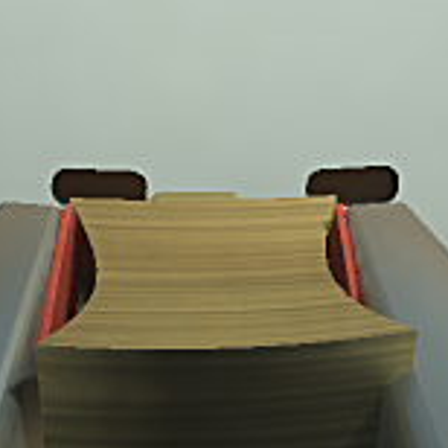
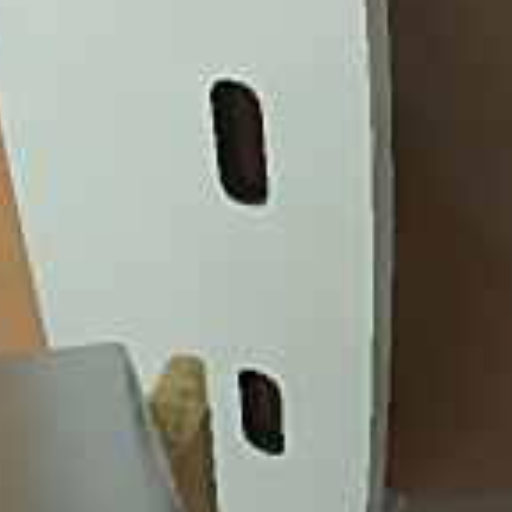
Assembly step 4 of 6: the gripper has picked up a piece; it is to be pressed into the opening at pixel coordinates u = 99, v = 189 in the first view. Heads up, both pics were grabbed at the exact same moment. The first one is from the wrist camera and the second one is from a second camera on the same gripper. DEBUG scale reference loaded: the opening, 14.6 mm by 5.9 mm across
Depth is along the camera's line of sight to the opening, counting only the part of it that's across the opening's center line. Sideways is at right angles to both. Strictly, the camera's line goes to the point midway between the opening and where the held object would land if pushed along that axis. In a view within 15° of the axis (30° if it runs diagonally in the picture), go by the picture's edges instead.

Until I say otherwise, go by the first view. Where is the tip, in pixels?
[194, 203]
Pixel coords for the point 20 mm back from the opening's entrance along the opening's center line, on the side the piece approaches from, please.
[83, 200]
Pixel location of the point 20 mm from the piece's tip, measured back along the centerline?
[204, 272]
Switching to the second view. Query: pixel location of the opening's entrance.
[261, 413]
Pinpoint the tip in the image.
[190, 396]
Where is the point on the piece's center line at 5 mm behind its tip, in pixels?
[175, 426]
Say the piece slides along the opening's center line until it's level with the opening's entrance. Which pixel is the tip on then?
[260, 330]
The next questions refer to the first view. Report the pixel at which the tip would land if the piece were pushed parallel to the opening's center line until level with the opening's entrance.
[193, 195]
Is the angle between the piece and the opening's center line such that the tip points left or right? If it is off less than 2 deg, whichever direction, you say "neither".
left
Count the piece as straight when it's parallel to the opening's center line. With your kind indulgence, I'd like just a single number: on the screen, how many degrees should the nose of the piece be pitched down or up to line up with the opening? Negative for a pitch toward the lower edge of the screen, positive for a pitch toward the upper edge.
-20°
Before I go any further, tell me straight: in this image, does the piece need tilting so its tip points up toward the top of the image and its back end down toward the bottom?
No
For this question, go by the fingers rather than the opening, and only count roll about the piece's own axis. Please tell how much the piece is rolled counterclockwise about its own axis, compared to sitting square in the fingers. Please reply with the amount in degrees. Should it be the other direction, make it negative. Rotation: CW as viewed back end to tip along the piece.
-1
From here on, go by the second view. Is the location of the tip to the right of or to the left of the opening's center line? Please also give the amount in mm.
left, 7 mm
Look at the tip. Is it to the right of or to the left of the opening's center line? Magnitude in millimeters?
left, 7 mm
